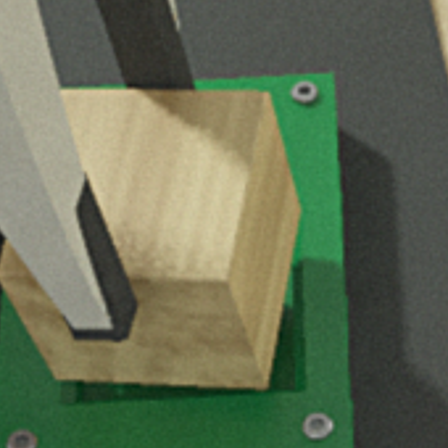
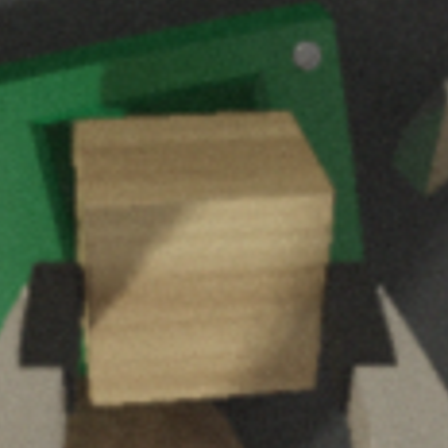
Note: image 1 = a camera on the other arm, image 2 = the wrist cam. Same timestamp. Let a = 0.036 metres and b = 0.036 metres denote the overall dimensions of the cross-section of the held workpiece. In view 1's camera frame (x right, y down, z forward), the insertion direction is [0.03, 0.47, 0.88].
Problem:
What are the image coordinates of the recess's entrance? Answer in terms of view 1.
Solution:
[184, 299]
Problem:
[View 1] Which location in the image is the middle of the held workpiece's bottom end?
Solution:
[180, 294]
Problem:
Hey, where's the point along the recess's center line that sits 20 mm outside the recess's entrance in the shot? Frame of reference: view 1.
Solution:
[167, 222]
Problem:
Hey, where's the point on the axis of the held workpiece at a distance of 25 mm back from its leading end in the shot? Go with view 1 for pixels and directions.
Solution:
[141, 199]
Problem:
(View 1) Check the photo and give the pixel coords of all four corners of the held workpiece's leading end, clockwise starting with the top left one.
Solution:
[101, 206], [300, 211], [266, 389], [56, 380]
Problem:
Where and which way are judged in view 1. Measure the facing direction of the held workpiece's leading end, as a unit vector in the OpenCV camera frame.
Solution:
[0.13, 0.43, 0.90]
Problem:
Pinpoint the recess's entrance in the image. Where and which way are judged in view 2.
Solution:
[168, 203]
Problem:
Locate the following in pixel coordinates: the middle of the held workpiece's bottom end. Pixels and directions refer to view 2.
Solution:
[181, 210]
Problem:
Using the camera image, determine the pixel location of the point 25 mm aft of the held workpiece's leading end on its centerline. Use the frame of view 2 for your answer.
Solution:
[203, 288]
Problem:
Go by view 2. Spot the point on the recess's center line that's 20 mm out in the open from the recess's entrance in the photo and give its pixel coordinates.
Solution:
[177, 252]
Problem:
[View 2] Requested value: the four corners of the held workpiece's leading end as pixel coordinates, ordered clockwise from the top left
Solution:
[74, 120], [289, 111], [276, 290], [81, 303]
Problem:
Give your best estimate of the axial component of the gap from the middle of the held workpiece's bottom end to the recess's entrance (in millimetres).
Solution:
4.2 mm
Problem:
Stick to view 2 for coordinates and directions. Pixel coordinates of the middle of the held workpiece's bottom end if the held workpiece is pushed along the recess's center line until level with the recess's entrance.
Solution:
[179, 201]
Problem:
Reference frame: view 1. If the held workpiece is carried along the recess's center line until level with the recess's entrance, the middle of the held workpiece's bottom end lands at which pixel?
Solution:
[184, 309]
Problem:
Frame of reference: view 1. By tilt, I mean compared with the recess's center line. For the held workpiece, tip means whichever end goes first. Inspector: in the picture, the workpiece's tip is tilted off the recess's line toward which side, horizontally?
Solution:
Right
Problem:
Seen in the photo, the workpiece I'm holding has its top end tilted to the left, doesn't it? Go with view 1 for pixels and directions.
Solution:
Yes
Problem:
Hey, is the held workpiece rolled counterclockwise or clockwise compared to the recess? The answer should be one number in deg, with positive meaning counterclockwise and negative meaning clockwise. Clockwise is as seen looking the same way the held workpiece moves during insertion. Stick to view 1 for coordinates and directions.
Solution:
-11
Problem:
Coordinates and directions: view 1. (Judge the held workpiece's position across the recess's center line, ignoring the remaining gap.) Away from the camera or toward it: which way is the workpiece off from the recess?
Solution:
toward
